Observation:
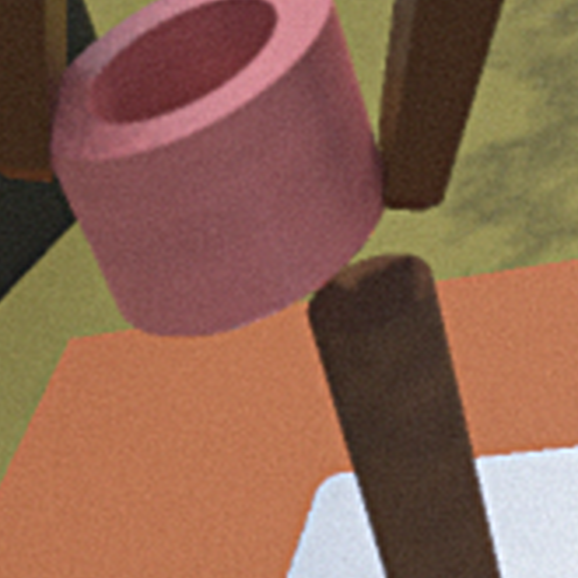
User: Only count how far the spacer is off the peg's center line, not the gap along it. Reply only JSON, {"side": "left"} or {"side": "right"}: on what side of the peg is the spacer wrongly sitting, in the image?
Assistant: {"side": "left"}
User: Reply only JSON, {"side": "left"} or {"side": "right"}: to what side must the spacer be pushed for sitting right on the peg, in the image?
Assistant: {"side": "right"}
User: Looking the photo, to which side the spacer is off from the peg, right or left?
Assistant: Left
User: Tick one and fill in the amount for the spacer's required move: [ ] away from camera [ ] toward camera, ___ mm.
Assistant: Toward camera, 1.9 mm
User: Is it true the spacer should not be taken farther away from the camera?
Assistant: Yes
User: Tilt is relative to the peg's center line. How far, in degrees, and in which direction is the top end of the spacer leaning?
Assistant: 3° to the left
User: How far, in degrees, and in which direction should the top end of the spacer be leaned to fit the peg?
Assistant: 3° to the right
